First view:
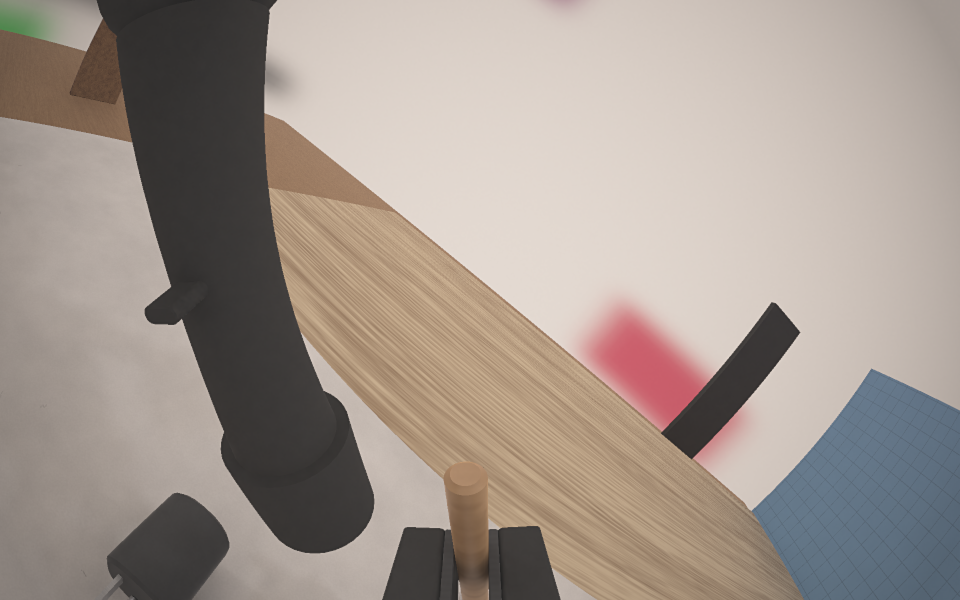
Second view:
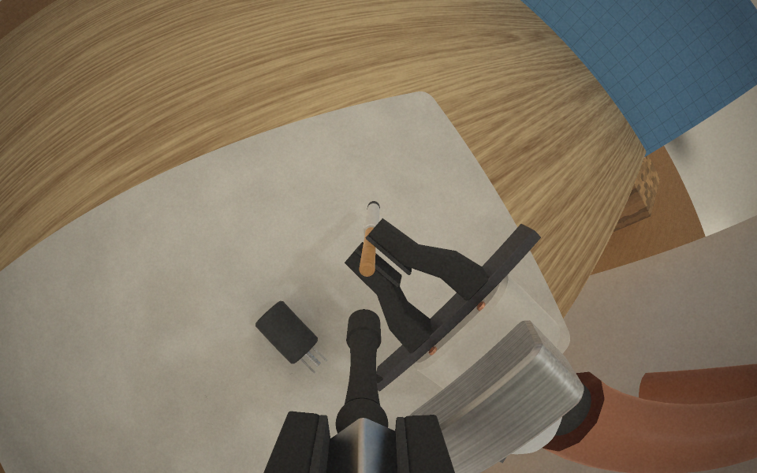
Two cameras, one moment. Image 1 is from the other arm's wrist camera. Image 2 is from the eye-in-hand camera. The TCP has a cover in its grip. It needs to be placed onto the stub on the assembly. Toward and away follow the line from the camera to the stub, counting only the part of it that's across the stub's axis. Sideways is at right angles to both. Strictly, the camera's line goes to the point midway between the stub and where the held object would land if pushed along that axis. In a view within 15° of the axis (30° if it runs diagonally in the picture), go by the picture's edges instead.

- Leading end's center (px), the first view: (319, 504)
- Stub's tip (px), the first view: (465, 473)
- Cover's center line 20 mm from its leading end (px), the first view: (258, 372)
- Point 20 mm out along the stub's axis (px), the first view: (458, 363)
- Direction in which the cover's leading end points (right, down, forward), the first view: [0.01, 0.88, 0.47]
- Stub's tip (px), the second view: (366, 270)
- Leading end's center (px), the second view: (364, 322)
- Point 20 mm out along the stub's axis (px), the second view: (364, 293)
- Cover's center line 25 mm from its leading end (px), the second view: (363, 361)
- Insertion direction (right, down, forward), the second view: [0.01, -0.30, 0.95]
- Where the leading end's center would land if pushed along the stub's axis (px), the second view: (365, 312)
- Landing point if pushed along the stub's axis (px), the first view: (337, 537)
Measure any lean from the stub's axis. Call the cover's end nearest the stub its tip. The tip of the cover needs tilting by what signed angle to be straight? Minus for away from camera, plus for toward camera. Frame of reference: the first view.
+2°
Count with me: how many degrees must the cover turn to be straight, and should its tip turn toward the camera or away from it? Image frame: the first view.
2 degrees, toward the camera.
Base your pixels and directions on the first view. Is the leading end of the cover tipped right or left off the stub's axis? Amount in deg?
0°
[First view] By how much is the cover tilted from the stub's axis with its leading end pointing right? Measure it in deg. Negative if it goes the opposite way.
0
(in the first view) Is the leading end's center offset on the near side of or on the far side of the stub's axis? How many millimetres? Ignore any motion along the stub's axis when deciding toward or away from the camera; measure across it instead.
5.8 mm to the near side
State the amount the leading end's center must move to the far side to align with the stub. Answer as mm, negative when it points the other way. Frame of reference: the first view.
5.8
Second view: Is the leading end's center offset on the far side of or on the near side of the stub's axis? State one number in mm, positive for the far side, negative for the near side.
20.4
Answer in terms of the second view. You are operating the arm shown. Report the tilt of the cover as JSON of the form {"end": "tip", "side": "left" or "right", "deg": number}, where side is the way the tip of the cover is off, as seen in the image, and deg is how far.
{"end": "tip", "side": "left", "deg": 2}
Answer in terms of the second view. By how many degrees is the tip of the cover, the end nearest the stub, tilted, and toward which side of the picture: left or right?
2° to the left
